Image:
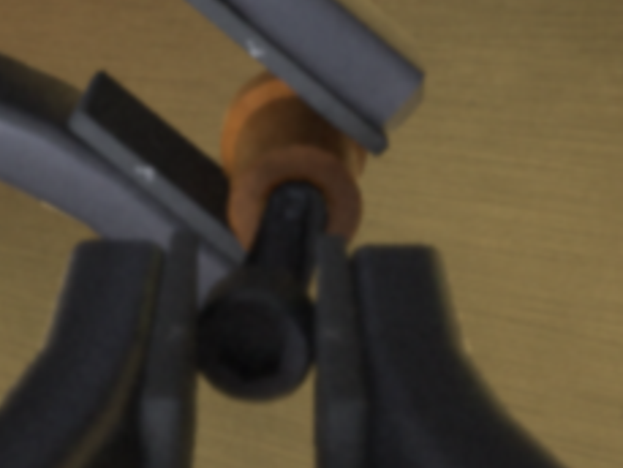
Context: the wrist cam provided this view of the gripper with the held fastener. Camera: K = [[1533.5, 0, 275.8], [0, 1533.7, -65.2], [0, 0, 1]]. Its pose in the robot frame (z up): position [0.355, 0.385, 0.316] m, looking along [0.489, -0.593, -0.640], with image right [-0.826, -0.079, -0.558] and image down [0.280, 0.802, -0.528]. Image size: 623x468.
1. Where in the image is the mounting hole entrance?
(296, 210)
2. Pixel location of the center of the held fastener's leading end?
(297, 213)
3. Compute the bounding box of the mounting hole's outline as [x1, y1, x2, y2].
[264, 180, 328, 240]
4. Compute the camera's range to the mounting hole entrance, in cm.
15.2 cm
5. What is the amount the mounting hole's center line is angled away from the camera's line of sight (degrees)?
22°
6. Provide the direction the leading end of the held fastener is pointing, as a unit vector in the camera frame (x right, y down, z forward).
[0.14, -0.21, 0.97]
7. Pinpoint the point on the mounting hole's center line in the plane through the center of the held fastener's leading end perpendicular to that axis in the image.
(298, 259)
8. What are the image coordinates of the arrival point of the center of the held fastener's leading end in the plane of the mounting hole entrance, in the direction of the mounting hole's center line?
(295, 168)
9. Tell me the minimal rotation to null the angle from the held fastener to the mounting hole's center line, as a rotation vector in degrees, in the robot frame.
[-3, -5, 6]
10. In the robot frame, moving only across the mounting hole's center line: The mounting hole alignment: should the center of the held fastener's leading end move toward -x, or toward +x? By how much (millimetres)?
+x, 1.5 mm
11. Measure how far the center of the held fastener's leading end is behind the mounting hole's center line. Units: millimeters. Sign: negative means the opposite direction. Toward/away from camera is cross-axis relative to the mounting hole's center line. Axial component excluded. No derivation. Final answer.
-4.4
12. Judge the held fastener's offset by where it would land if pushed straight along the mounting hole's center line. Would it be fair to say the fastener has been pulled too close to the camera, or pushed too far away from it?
pulled
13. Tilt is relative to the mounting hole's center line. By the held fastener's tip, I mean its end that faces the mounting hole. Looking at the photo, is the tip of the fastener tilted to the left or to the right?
To the right.
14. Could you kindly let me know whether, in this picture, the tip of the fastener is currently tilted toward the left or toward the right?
The tip is tilted toward the right.
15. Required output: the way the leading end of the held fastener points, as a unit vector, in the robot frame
[0.30, -0.75, -0.59]
